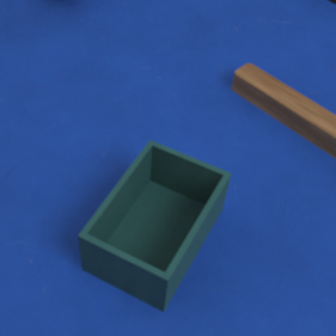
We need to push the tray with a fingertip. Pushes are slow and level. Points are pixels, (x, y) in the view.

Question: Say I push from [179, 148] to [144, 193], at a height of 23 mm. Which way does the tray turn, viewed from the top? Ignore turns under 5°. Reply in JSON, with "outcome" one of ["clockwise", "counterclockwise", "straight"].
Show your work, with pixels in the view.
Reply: In the view, it goes mostly down.
The center of mass is at [156, 225]. Projected to the push's height, it's at [156, 219].
The push's line passes left of the center of mass.
Pushing down, left of the center of mass, turns it counterclockwise.
Answer: {"outcome": "counterclockwise"}
